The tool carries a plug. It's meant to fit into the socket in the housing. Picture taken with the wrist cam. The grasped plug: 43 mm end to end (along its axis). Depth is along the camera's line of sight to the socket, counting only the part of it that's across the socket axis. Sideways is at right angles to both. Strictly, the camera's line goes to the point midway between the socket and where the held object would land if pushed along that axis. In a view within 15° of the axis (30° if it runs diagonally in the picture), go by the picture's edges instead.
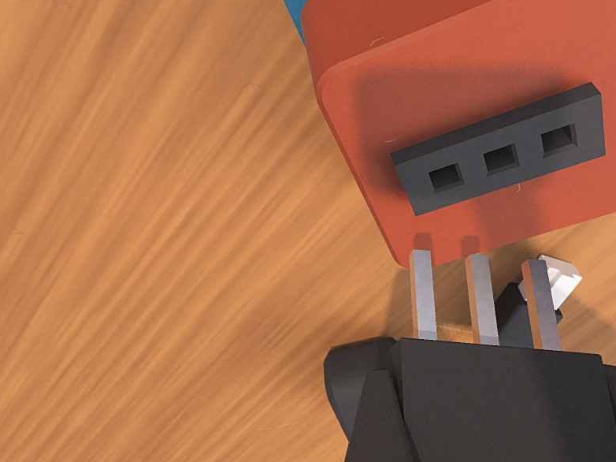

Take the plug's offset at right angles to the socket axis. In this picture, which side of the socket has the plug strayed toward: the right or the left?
It has strayed toward the left.
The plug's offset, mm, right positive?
-12.8 mm
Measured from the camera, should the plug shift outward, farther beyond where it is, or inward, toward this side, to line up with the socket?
Inward
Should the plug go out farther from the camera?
No
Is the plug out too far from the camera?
Yes
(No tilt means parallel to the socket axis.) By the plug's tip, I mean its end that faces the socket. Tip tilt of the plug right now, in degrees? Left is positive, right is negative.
-15°
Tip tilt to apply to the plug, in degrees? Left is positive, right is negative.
+15°
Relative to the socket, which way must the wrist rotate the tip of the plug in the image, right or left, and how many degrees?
Left, 15 degrees
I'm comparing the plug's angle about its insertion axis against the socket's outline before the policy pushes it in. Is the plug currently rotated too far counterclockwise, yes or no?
No.
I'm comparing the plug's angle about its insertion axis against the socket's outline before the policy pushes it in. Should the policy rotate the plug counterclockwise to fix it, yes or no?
Yes.
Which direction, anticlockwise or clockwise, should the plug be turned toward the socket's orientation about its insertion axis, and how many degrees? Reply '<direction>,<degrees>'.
anticlockwise,26
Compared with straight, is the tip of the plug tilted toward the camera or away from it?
The tip is tilted 13° toward the camera.
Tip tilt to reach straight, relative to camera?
13° away from the camera.
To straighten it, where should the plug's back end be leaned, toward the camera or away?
It should be leaned toward the camera.
